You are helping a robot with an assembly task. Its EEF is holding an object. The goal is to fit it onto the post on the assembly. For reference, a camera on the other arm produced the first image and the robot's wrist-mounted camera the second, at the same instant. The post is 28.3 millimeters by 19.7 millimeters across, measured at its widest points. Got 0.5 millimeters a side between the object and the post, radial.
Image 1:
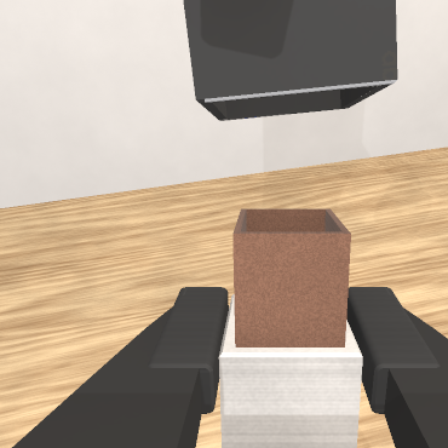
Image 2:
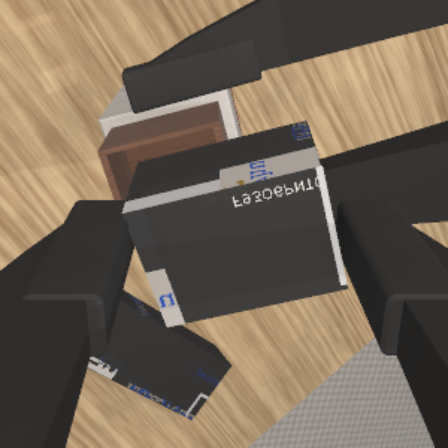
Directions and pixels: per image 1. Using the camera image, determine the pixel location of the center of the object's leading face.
[288, 106]

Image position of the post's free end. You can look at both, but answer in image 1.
[288, 219]

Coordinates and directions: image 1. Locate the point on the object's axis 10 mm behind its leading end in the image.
[283, 33]

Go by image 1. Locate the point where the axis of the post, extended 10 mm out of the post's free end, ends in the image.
[289, 166]

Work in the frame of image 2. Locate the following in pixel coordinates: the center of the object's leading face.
[236, 196]

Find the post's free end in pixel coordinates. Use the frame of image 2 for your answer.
[169, 176]

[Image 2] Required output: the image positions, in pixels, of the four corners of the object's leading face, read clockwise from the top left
[137, 161], [306, 119], [329, 228], [175, 263]

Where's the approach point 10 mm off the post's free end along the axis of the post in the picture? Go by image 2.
[166, 192]

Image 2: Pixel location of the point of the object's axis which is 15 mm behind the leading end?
[238, 235]

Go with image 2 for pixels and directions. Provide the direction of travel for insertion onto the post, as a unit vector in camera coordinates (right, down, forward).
[-0.02, -0.38, 0.92]

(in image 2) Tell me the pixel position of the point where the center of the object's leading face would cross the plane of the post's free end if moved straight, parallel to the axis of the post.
[233, 164]

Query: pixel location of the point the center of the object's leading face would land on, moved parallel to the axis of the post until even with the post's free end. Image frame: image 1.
[287, 234]

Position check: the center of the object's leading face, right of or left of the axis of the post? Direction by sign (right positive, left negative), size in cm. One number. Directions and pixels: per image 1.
-0.02

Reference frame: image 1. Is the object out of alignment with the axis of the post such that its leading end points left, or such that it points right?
right

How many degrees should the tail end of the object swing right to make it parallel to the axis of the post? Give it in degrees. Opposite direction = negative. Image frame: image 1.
6

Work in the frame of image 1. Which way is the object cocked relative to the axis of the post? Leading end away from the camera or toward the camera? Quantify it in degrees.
2 degrees toward

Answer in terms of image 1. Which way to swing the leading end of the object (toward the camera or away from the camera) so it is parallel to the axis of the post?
away

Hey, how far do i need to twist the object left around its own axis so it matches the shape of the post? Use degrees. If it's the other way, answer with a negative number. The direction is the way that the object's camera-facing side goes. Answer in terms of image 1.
1

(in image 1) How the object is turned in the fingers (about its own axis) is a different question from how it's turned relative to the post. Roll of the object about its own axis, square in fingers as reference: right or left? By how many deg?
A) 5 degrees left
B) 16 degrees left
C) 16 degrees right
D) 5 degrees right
C

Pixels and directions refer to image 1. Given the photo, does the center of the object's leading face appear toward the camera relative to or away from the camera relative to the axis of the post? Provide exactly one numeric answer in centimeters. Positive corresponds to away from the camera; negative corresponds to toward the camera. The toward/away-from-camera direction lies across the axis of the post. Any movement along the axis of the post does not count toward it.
-1.48

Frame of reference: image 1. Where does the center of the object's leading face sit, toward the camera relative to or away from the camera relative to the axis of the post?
toward
